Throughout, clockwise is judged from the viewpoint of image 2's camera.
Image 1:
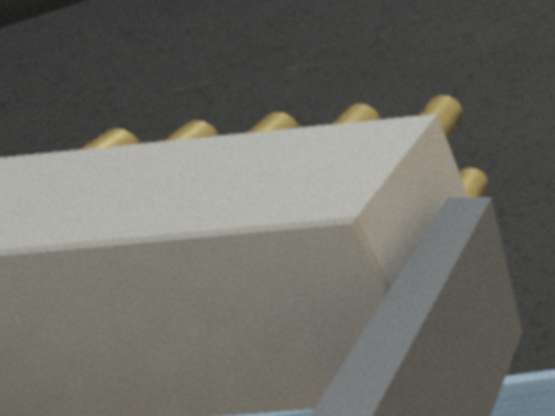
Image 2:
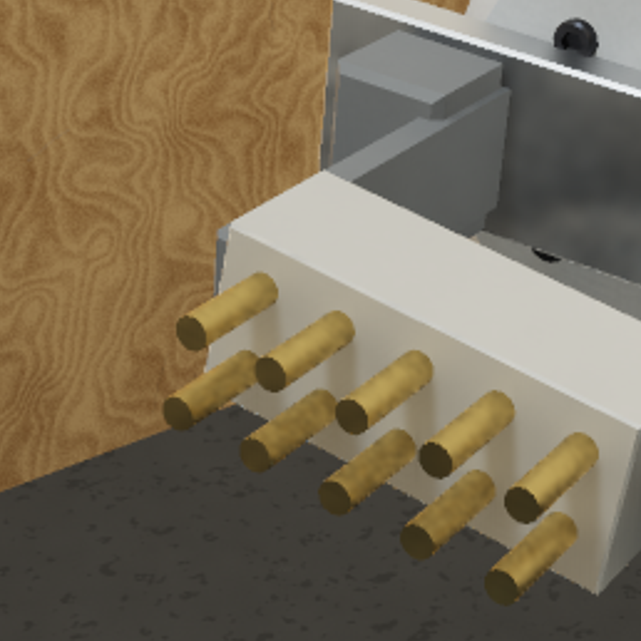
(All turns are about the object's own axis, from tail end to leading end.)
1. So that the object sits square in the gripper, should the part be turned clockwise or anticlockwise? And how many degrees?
Anticlockwise, 6.3 degrees
